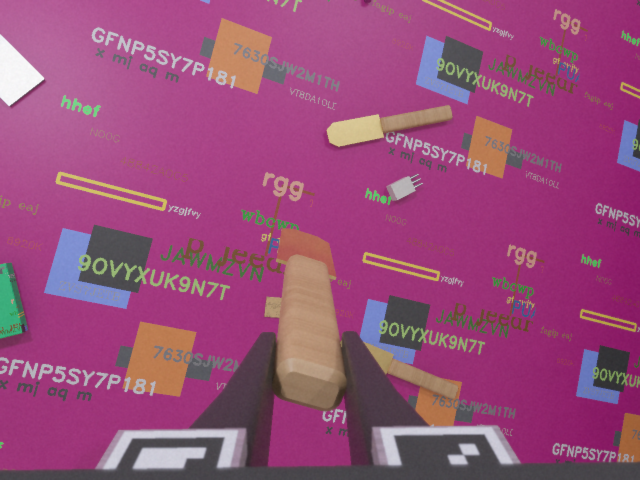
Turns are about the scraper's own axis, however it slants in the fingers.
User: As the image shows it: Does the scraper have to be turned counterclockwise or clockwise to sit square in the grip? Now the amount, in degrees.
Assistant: Counterclockwise, 19 deg
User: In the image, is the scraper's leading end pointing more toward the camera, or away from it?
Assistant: Away
